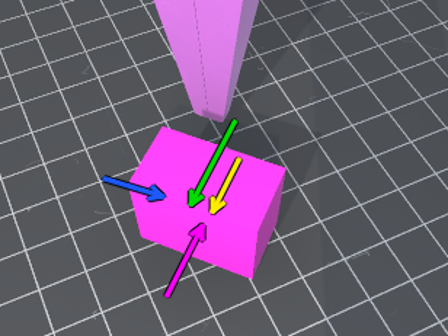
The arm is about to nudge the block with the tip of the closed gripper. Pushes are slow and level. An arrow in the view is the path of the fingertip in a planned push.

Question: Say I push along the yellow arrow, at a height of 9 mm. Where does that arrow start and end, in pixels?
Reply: From [238, 159] to [212, 211]

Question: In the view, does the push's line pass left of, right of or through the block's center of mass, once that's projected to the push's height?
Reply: Through it

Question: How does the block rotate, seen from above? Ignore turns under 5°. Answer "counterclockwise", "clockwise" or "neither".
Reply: neither
